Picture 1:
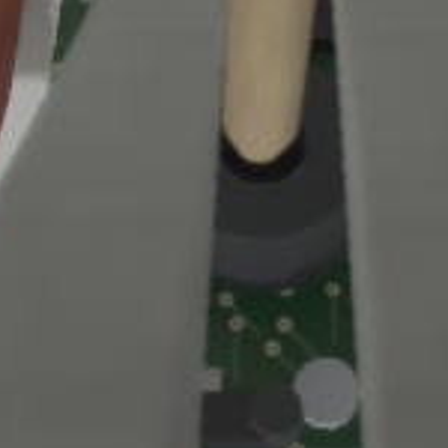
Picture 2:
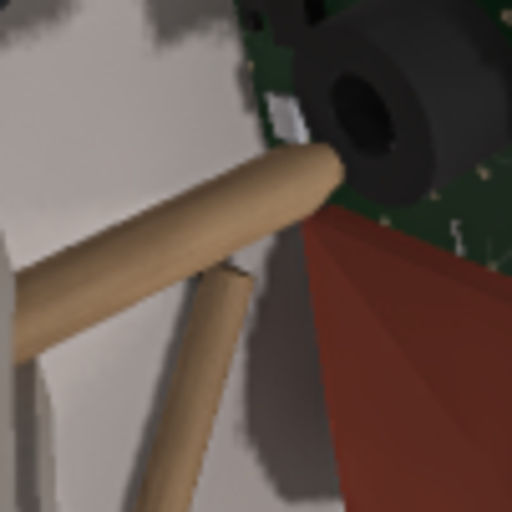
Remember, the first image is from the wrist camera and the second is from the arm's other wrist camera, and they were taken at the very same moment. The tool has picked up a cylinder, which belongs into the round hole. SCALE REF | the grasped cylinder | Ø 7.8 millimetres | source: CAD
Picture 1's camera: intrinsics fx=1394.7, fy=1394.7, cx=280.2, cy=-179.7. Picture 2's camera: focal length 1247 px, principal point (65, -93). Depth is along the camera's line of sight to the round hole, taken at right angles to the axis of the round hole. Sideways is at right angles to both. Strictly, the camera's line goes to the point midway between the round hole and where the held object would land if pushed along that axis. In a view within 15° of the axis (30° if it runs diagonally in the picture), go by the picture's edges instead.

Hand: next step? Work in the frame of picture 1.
Swing the cylinder's back end 3.1 degrees left, pivoting on its tip. Move the cylinder 5.4 mm to the far side. Then push it straight in.
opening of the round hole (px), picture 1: (262, 140)
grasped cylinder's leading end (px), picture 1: (259, 140)
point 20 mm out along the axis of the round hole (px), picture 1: (260, 47)
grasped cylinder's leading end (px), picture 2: (326, 163)
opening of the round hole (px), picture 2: (358, 115)
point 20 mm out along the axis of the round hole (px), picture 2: (228, 187)
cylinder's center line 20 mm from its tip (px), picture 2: (183, 235)
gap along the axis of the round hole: 10.1 mm
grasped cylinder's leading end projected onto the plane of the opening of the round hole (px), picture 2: (392, 126)
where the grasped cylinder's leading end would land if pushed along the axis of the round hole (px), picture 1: (260, 184)
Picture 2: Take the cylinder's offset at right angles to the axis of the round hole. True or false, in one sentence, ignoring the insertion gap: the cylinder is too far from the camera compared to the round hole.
False, it is not too far from the camera.
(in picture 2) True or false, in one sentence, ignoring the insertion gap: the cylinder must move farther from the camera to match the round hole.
True, it must move farther from the camera.
